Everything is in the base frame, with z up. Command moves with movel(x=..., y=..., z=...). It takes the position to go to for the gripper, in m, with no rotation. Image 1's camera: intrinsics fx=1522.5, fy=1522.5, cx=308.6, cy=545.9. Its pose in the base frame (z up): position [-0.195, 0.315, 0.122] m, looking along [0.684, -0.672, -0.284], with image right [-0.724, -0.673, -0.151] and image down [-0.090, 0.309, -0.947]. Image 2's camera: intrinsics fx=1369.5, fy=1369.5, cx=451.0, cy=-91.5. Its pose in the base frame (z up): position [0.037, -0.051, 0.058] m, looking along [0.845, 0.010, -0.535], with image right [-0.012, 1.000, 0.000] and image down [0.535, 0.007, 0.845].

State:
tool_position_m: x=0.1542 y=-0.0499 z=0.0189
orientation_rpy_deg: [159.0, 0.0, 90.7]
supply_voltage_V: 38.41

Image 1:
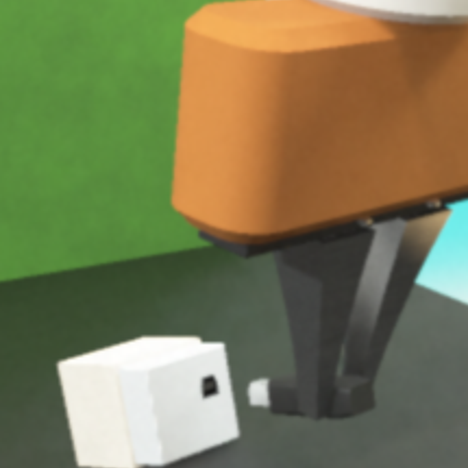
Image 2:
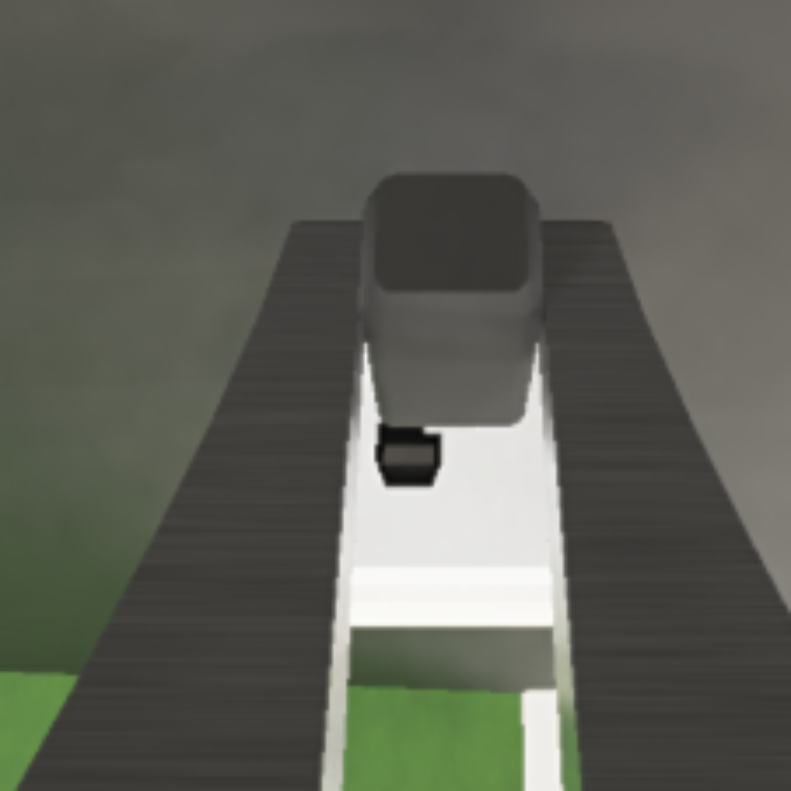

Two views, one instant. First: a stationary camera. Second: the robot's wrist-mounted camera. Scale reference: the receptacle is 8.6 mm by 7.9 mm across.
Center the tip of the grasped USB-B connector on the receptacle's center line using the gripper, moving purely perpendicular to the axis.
movel(x=0.1542, y=-0.0549, z=0.0191)
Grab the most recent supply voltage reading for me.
38.41 V
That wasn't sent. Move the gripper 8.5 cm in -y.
movel(x=0.1542, y=-0.1349, z=0.0189)
